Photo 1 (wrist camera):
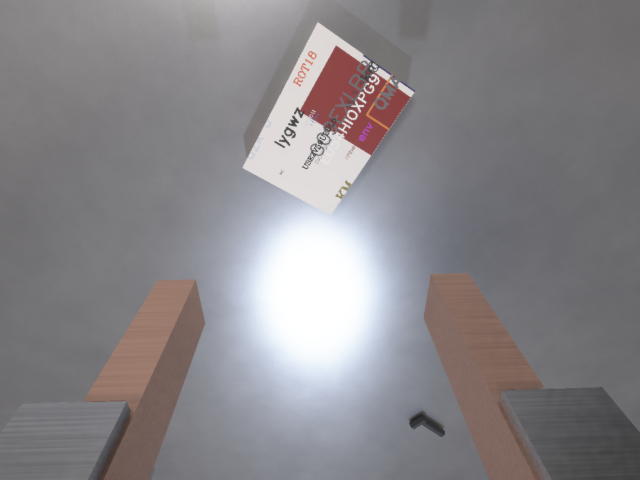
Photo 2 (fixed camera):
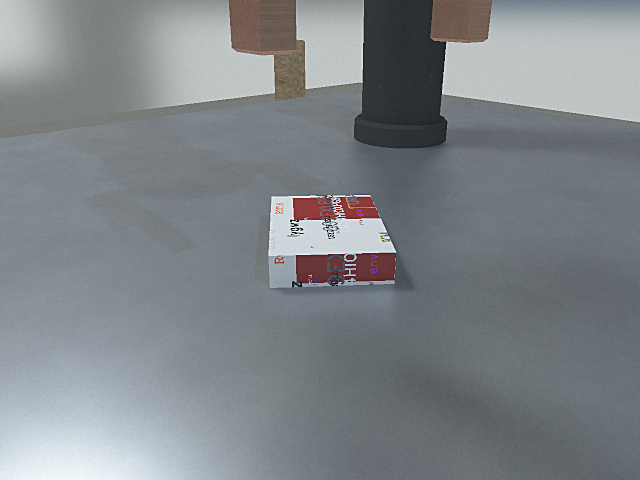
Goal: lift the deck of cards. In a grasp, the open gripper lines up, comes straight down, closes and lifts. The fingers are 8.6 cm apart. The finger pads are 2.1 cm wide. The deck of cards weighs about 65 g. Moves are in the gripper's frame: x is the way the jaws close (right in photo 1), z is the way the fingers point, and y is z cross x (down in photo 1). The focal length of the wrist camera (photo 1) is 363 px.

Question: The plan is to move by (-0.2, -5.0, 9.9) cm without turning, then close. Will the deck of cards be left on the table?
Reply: Yes.

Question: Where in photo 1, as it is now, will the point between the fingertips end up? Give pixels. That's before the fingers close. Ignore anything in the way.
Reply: (306, 112)

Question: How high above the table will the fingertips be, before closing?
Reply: 0.8 cm
